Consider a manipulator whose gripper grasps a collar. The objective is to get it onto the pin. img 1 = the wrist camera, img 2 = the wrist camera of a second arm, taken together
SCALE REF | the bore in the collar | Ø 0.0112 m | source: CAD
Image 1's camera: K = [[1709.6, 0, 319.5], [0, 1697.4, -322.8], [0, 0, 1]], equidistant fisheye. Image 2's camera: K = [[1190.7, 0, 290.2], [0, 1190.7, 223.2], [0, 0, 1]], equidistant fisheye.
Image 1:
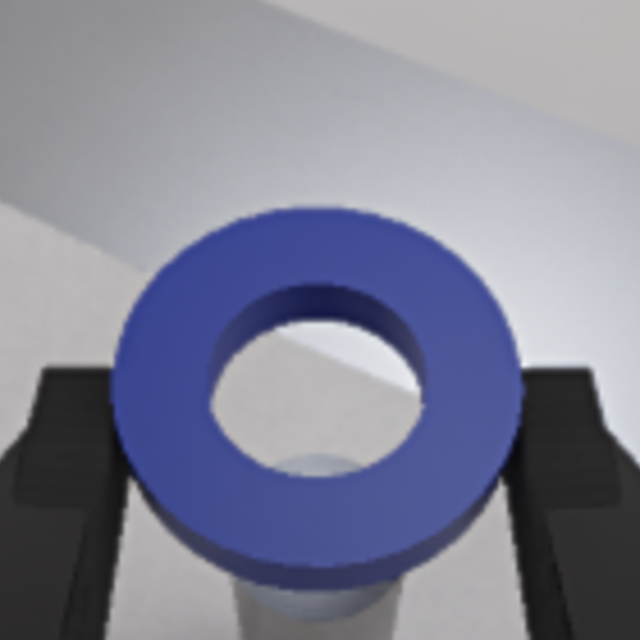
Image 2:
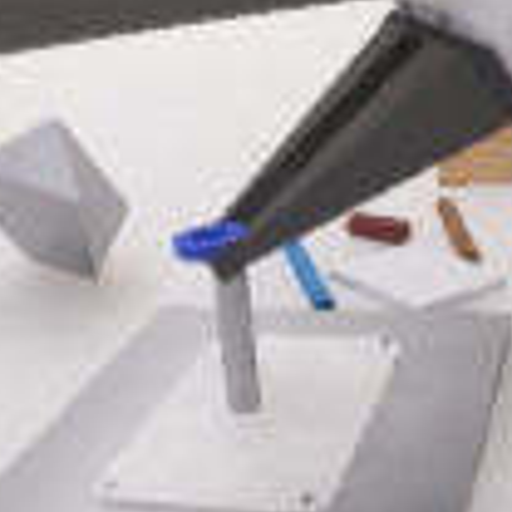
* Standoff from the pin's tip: 7.9 mm
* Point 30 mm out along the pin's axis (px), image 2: [219, 173]

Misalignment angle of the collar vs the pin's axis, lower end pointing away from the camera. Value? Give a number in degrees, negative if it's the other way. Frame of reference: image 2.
0
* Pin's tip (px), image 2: [230, 273]
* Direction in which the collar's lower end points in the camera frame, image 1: [0.00, 0.75, 0.67]
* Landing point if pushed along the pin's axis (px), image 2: [214, 276]
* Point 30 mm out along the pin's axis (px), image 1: [318, 328]

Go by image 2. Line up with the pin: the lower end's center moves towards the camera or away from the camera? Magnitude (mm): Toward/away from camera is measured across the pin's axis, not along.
Away, 0.5 mm

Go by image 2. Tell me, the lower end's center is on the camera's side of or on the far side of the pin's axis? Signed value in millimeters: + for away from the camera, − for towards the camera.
-0.5
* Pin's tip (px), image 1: [317, 536]
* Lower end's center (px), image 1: [317, 412]
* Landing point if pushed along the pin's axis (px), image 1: [317, 460]
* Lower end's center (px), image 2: [211, 250]
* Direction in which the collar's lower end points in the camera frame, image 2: [0.12, 0.95, 0.30]
